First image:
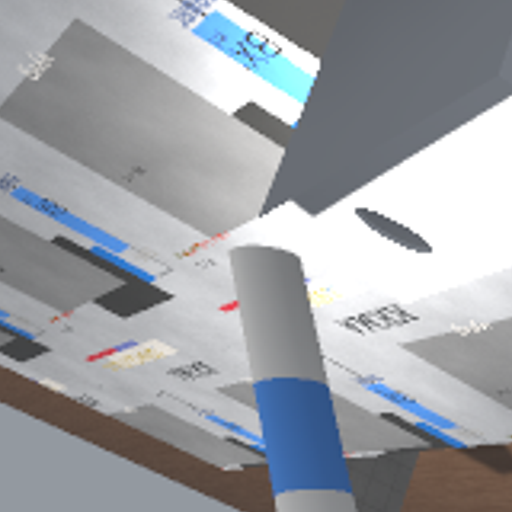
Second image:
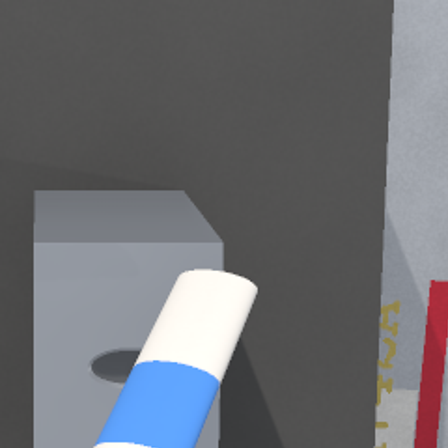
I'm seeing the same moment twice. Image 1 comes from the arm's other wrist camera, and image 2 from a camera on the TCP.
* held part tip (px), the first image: (265,256)
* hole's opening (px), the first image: (393,231)
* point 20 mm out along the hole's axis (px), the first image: (341,379)
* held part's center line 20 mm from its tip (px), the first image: (293,396)
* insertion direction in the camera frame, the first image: [0.31, -0.89, 0.32]
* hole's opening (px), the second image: (131,368)
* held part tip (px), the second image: (217,284)
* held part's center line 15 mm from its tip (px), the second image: (184,356)
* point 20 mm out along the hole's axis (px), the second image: (144,416)
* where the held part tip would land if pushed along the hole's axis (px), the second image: (211,275)
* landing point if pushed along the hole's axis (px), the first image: (280,217)

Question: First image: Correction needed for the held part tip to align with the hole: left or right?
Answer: right

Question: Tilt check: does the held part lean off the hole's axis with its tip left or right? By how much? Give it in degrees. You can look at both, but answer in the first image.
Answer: 27.7° left

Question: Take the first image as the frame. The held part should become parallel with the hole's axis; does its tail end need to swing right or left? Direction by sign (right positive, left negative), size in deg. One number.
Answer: -27.7

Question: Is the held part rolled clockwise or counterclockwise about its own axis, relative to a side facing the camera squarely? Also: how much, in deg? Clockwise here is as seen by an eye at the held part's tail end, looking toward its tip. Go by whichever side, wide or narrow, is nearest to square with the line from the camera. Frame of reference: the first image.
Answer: 33.6° clockwise

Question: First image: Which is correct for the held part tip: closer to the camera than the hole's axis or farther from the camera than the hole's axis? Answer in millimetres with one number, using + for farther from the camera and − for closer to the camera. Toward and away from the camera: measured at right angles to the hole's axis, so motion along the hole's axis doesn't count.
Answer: 7.9

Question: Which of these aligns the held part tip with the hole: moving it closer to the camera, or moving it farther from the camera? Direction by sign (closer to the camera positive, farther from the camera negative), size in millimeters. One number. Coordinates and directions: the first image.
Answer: 7.9

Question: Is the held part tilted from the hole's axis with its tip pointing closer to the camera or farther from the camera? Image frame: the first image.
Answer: farther

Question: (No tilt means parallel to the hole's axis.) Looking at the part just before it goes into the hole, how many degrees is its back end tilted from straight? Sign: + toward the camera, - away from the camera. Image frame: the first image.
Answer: +14.8°
